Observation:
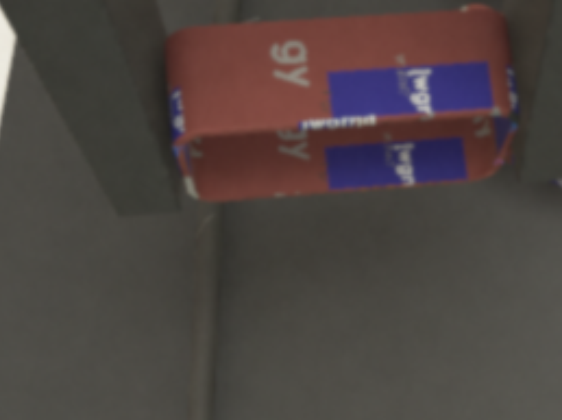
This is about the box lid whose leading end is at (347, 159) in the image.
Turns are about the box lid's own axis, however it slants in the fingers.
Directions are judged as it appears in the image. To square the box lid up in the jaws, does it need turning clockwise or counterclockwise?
counterclockwise

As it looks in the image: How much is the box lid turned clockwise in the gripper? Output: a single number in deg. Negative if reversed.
5
